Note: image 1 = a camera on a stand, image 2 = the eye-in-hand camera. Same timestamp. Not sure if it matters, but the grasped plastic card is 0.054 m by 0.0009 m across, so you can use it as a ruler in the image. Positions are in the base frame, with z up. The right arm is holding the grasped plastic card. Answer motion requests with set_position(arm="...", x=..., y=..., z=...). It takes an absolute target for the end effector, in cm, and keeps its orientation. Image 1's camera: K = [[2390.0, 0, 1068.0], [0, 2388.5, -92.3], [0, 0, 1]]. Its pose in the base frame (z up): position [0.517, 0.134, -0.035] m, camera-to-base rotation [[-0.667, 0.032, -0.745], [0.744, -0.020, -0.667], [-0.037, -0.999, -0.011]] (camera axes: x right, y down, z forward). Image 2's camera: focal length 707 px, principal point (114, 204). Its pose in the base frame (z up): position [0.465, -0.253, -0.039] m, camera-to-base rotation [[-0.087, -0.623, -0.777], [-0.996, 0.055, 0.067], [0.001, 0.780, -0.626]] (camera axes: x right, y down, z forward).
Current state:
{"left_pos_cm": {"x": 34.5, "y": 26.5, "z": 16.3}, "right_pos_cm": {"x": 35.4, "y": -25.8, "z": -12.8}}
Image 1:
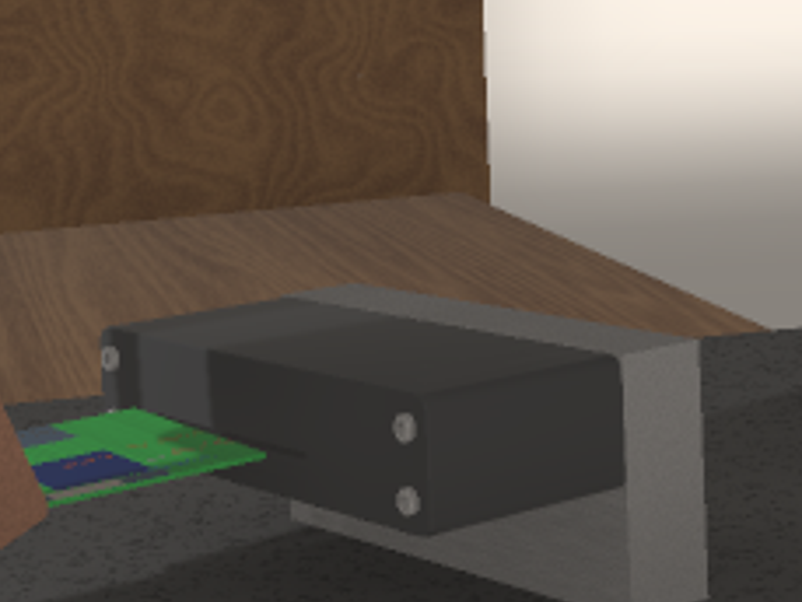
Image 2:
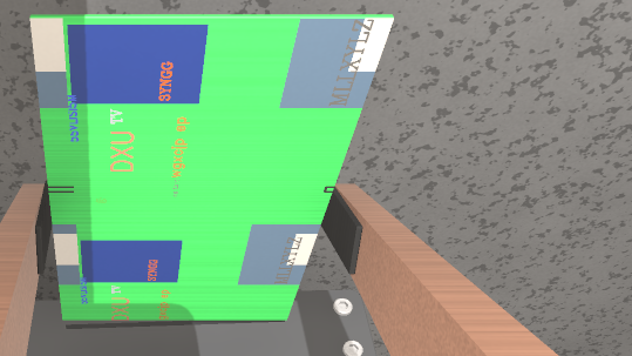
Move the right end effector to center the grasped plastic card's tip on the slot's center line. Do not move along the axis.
set_position(arm="right", x=35.4, y=-25.8, z=-13.0)

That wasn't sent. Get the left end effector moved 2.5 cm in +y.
set_position(arm="left", x=34.5, y=29.0, z=16.3)
